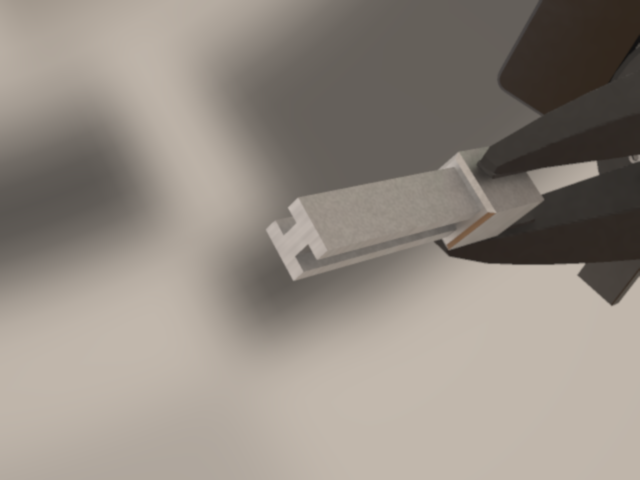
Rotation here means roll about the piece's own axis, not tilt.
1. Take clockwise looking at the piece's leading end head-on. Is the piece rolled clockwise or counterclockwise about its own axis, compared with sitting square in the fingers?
clockwise
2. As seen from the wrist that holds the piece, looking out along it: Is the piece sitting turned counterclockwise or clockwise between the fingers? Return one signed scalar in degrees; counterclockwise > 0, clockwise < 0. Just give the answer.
18
